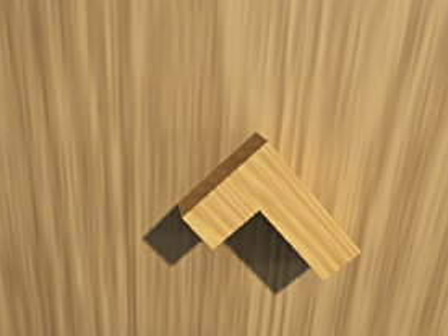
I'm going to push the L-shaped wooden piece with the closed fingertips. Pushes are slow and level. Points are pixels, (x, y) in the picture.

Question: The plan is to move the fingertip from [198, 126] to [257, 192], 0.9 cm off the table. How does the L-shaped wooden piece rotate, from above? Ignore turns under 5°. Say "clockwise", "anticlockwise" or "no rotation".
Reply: no rotation
